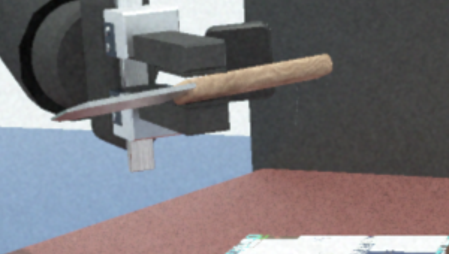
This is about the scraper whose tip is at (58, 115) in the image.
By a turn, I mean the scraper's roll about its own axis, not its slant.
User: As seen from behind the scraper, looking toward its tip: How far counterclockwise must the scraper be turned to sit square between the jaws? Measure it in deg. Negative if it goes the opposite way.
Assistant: 19
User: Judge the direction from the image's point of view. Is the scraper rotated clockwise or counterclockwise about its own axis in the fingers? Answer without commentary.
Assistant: Counterclockwise
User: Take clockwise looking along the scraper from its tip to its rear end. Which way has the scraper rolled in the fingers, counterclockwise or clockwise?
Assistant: Counterclockwise
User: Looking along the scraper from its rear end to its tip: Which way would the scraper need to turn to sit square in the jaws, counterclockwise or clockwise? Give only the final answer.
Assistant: Counterclockwise
